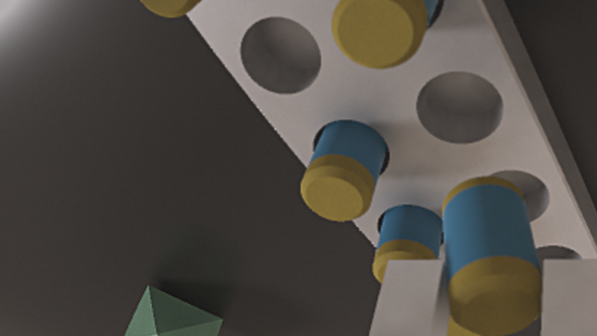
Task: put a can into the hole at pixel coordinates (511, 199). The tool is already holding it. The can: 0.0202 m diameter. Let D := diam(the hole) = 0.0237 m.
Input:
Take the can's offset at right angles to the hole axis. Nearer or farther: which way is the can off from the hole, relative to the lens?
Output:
Nearer

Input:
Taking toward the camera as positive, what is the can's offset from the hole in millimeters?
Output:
22.4 mm

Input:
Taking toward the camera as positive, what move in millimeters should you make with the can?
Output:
-22.4 mm

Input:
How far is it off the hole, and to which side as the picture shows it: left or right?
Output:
7.7 mm to the left

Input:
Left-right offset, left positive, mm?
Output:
7.7 mm

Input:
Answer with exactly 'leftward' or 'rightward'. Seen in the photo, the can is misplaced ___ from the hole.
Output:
leftward

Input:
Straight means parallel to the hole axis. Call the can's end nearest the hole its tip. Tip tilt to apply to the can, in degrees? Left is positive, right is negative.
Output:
-8°

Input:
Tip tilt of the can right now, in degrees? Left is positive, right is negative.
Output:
+8°

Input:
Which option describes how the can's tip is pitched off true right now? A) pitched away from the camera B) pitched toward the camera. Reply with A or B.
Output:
A

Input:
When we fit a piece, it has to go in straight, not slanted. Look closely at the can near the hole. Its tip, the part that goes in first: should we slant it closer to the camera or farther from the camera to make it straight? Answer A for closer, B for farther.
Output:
A
